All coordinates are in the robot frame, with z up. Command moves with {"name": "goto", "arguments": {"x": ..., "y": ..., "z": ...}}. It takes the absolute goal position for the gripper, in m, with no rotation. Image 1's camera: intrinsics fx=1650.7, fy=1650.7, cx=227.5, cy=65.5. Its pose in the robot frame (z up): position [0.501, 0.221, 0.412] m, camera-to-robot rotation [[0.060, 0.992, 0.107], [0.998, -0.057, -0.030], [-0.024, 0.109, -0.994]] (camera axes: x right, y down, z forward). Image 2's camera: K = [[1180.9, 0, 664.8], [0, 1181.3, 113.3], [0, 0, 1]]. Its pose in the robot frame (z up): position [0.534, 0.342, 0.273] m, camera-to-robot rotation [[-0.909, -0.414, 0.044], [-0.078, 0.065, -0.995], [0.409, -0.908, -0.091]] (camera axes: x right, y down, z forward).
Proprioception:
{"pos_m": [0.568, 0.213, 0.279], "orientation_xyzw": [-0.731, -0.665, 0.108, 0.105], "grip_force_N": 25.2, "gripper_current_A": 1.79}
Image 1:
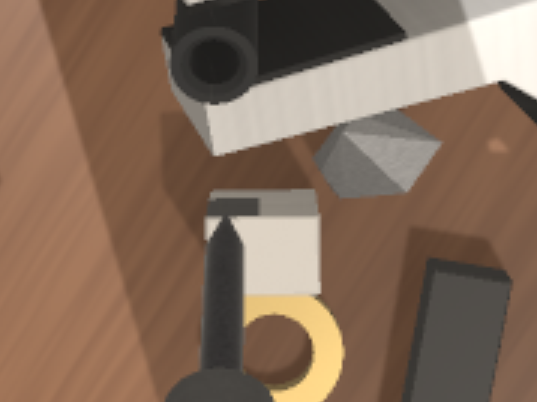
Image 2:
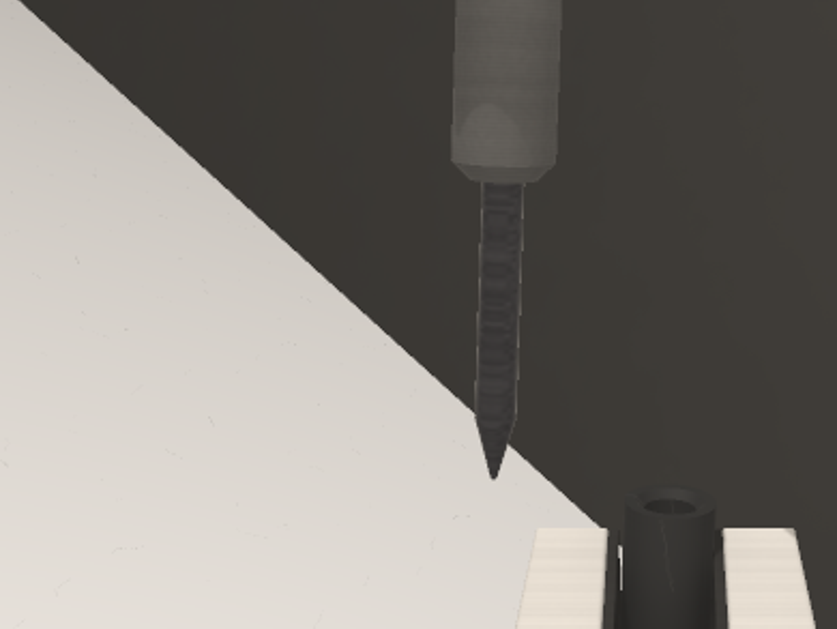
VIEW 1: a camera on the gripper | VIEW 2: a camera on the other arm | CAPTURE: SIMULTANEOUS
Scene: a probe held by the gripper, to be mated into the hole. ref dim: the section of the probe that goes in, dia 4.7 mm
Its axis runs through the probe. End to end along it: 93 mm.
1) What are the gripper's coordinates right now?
[0.568, 0.213, 0.279]

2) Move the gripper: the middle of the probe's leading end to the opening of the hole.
{"name": "goto", "arguments": {"x": 0.549, "y": 0.213, "z": 0.285}}

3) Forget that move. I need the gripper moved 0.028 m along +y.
{"name": "goto", "arguments": {"x": 0.568, "y": 0.241, "z": 0.279}}
